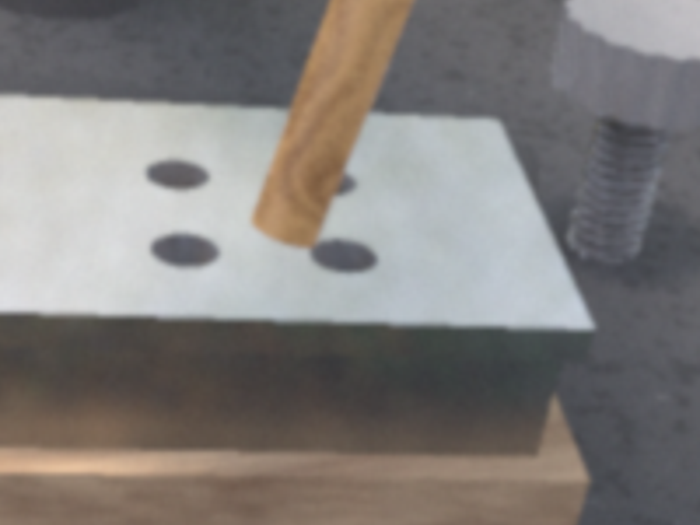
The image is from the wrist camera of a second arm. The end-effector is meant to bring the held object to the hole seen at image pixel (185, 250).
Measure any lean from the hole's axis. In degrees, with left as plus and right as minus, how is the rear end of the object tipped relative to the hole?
-15°

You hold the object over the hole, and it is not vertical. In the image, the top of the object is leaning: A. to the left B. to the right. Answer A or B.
B

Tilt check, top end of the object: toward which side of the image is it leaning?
Right

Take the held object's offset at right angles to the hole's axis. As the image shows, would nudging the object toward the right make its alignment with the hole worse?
Yes

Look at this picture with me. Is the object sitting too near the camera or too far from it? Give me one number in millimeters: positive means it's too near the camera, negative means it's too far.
+27.9 mm

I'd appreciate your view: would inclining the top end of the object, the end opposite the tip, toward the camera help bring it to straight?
Yes

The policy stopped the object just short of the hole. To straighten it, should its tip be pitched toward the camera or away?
Its tip should be pitched away from the camera.

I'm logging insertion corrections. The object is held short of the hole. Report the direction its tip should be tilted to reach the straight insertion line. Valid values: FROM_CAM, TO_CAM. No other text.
FROM_CAM
